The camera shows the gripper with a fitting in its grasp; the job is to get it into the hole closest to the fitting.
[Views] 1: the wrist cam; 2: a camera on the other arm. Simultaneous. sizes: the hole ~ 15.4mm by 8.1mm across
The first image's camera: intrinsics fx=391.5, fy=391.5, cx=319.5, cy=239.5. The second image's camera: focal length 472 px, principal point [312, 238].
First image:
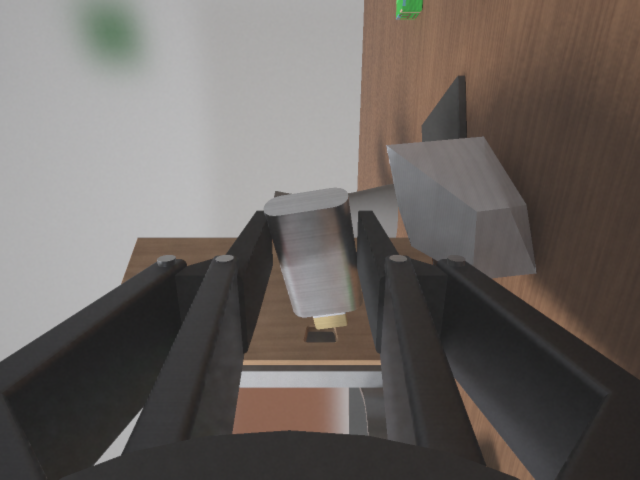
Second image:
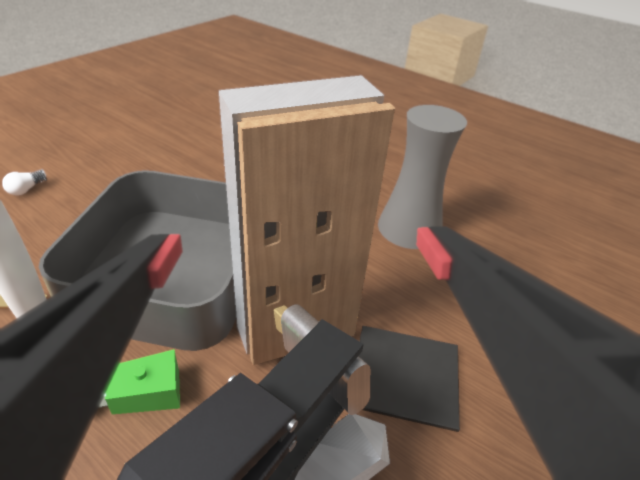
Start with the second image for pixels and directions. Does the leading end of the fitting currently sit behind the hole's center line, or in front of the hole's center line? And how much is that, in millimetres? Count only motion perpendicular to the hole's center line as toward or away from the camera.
Behind, 5.1 mm

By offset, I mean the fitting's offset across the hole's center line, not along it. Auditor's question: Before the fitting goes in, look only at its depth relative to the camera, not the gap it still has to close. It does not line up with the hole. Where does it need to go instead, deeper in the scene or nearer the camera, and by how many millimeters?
Nearer the camera, 5.1 mm

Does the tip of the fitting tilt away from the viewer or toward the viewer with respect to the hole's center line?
Away

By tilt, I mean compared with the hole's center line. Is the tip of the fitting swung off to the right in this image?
No.

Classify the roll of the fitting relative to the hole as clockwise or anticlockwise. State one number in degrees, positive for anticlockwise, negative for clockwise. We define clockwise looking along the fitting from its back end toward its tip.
3

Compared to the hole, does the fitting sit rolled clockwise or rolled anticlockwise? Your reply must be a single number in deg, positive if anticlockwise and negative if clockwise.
3

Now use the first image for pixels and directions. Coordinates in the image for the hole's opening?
[320, 333]

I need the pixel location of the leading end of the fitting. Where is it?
[331, 321]

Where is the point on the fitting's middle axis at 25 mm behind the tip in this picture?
[323, 282]

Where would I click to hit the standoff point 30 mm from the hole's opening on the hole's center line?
[321, 304]

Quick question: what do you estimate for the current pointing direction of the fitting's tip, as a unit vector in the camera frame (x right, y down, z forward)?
[0.16, 0.79, 0.59]

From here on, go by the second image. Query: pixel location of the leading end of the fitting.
[280, 316]

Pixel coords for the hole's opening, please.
[272, 295]

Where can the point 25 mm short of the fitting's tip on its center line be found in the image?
[306, 340]

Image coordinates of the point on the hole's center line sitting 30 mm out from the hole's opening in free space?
[289, 335]

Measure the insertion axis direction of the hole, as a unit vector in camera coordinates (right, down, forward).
[-0.37, -0.62, 0.69]

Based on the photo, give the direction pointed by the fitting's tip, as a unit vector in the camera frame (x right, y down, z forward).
[-0.60, -0.41, 0.68]

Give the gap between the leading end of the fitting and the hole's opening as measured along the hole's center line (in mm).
11.9 mm

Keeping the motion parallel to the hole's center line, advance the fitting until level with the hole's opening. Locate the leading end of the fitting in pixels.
[273, 301]

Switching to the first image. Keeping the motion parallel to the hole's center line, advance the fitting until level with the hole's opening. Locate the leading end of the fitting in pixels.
[331, 332]
